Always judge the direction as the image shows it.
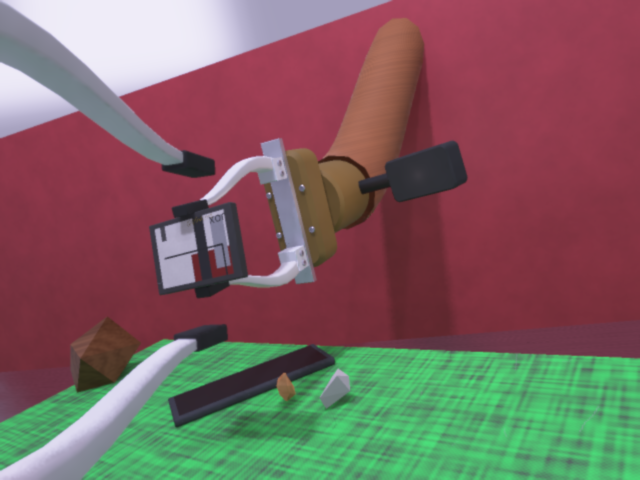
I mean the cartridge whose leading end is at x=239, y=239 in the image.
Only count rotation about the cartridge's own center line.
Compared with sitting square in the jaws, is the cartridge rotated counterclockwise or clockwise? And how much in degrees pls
14° clockwise
